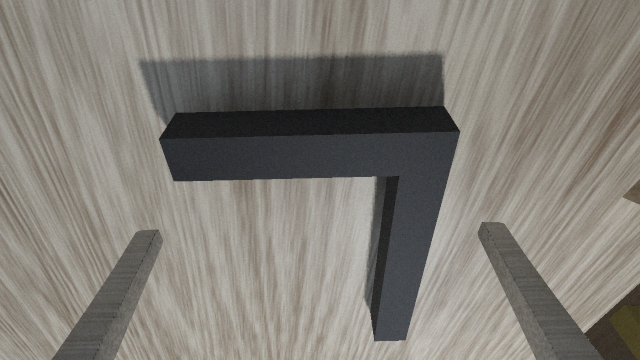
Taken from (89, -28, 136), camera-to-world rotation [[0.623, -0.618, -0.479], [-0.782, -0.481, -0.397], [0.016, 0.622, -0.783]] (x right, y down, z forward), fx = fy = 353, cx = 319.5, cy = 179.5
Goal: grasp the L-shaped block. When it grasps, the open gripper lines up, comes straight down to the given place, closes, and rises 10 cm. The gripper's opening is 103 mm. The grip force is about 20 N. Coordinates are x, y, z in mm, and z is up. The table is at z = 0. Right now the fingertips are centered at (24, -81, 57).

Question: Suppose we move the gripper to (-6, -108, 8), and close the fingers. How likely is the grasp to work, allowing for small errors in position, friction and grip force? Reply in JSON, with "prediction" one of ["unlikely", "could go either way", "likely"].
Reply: {"prediction": "could go either way"}

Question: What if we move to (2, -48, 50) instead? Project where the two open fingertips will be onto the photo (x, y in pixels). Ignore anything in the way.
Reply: (43, 213) and (353, 206)

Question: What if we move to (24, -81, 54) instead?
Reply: (164, 226) and (475, 219)
